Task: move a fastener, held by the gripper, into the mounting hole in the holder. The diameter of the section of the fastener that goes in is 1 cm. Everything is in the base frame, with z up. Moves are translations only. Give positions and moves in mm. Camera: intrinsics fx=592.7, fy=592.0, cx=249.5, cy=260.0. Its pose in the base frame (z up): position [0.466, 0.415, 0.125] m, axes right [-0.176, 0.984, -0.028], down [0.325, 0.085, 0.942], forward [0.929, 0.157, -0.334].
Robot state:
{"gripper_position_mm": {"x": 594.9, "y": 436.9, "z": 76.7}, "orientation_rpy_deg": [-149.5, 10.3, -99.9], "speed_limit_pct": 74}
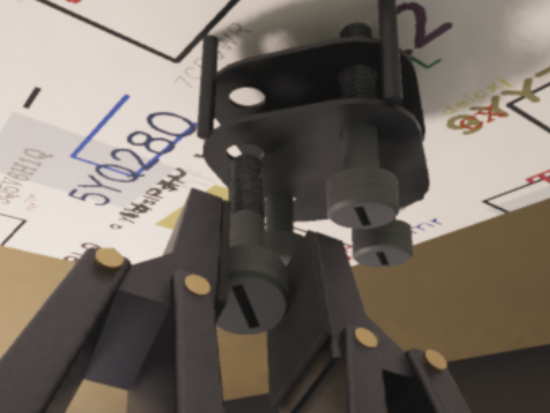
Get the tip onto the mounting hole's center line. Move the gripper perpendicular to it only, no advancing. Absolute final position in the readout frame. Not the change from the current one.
{"x": 596.4, "y": 436.7, "z": 76.7}
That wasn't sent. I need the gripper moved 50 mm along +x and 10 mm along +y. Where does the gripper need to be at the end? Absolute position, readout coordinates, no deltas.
{"x": 644.9, "y": 446.9, "z": 76.7}
